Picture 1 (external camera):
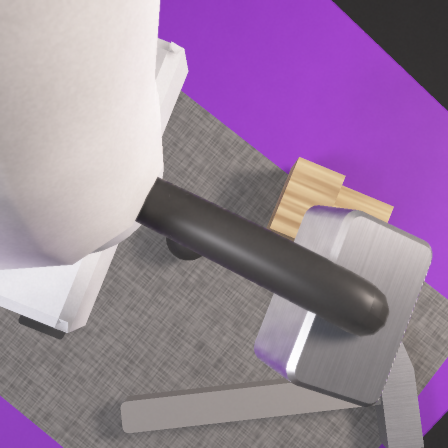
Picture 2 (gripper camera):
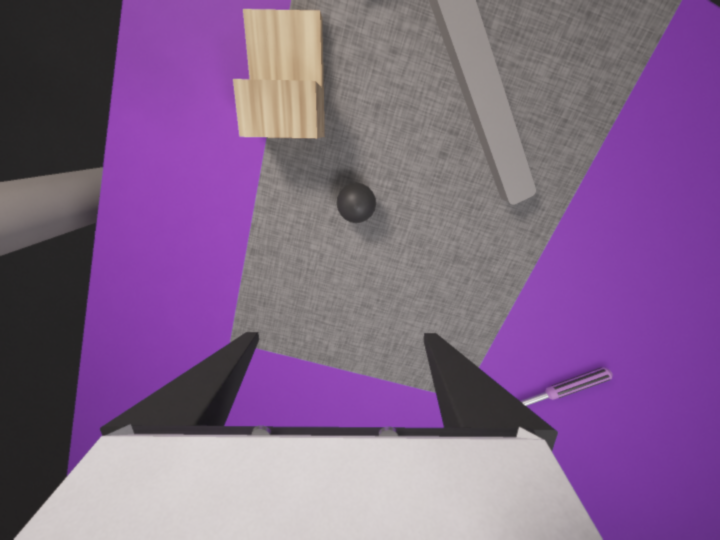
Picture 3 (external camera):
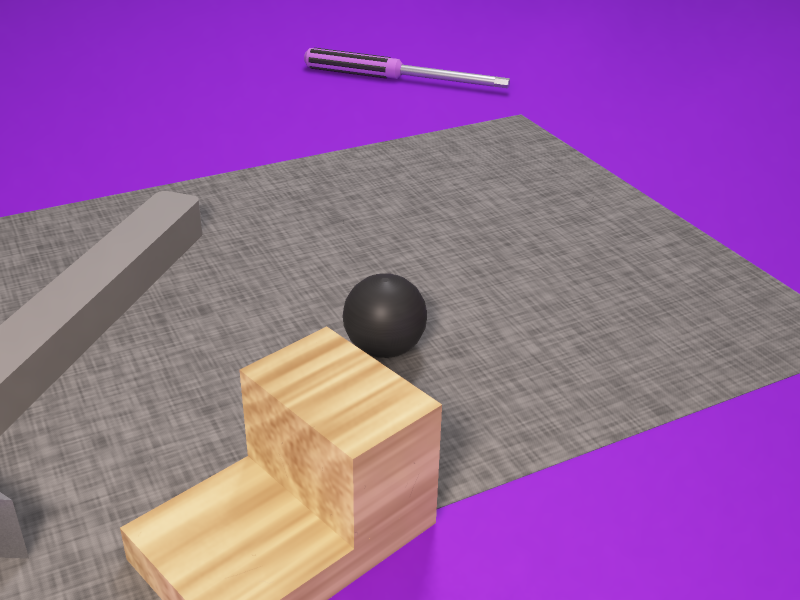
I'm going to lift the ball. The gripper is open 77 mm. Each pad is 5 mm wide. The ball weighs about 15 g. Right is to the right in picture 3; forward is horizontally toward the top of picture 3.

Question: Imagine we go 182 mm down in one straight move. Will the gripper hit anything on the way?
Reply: No
